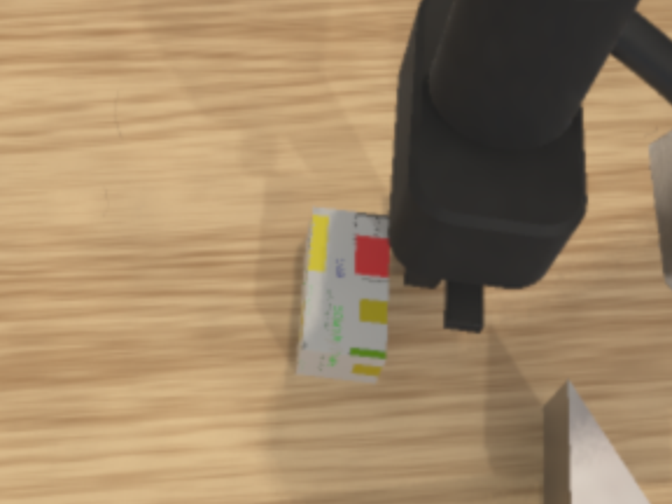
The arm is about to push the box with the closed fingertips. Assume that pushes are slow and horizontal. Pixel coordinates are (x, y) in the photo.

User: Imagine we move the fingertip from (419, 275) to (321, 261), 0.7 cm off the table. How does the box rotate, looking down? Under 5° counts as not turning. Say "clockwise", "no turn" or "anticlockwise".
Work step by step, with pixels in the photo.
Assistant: In the photo, it goes mostly left.
The center of mass is at (343, 293). Projected to the push's height, it's at (341, 300).
The push's line passes above the center of mass.
Pushing left, above the center of mass, turns it counterclockwise.
Answer: anticlockwise
